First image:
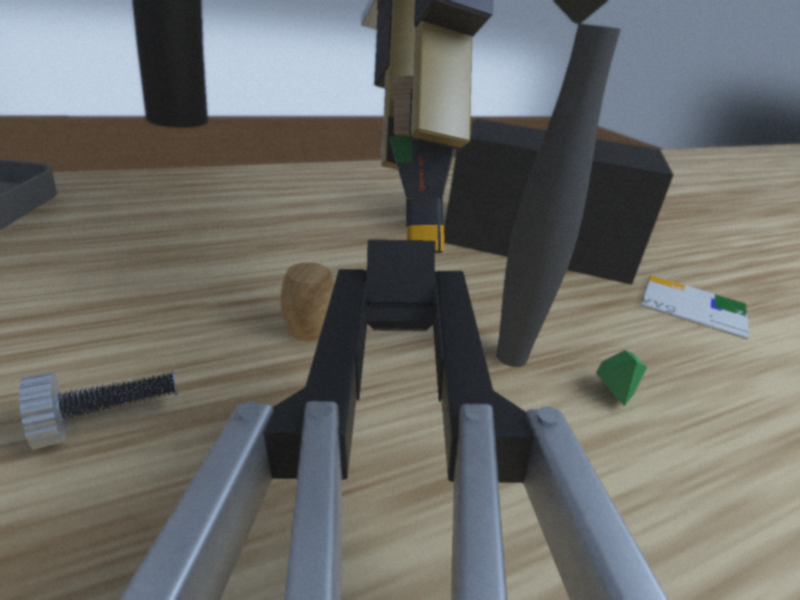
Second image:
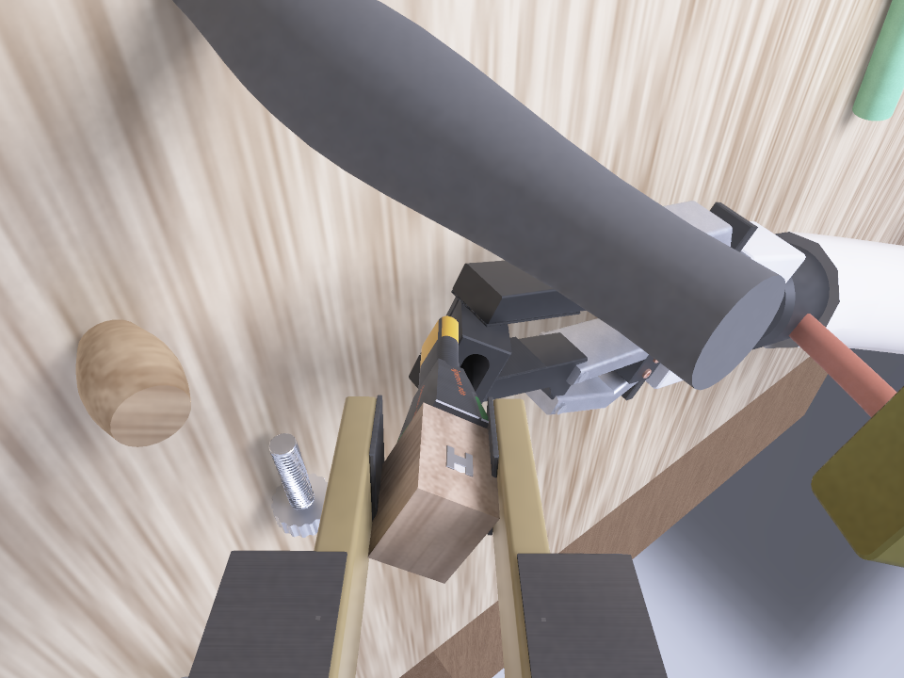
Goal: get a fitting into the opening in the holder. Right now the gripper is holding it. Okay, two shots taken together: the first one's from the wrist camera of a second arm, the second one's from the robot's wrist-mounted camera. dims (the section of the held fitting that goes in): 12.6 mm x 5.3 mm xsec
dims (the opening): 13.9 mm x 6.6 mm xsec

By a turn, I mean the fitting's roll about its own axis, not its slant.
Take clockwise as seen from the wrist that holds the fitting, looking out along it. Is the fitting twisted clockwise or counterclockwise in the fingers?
clockwise
